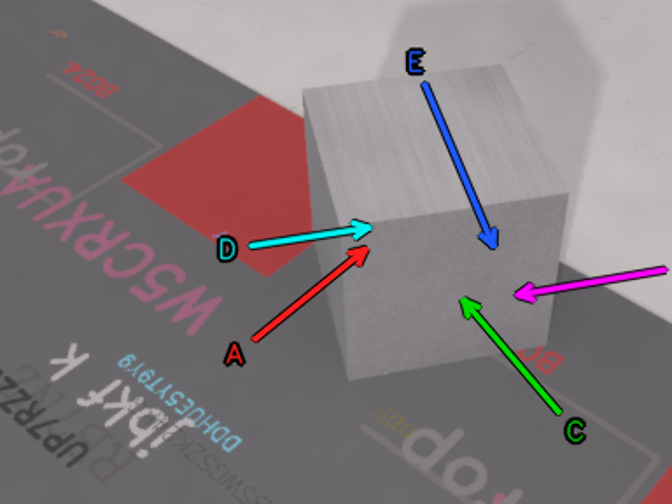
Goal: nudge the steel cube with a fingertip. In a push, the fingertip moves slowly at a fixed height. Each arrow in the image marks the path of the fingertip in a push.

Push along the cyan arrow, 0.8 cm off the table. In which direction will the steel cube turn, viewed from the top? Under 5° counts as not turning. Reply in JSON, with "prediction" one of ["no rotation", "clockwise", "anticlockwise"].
{"prediction": "clockwise"}
